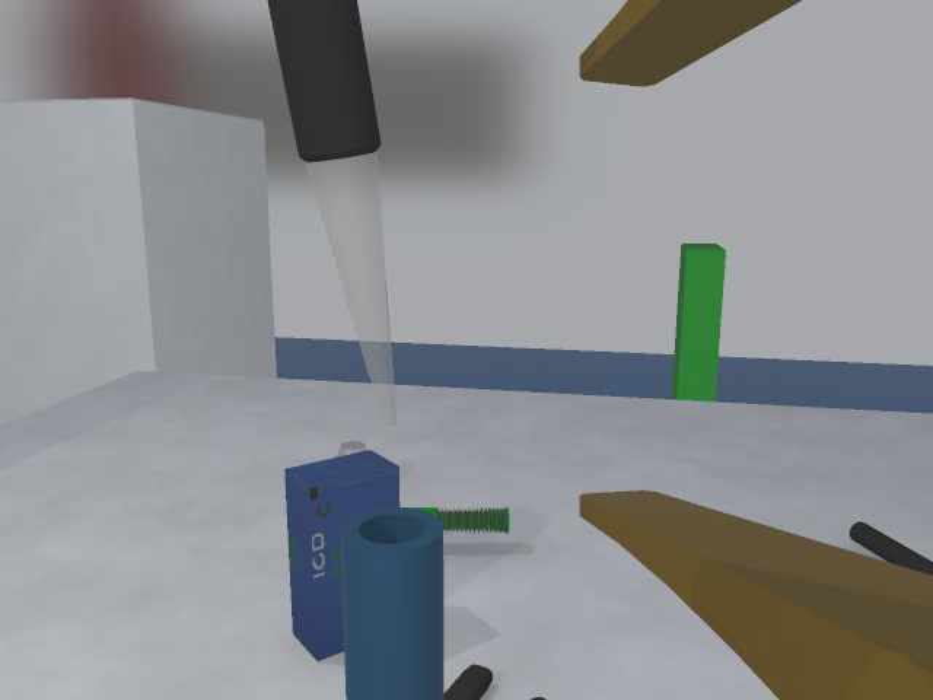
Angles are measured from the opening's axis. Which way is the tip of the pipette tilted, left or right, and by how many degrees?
Right, 8.6 degrees

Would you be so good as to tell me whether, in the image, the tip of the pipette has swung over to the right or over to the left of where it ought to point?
It has swung 8.6° over to the right.

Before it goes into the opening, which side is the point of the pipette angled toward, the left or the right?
It's angled toward the right.

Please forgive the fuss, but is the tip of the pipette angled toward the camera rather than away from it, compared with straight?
No

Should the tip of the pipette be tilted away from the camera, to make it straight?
No

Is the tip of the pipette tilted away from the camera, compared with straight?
Yes

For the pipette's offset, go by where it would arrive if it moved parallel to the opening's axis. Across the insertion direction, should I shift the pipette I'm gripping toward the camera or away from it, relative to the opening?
I should shift it away from the camera.
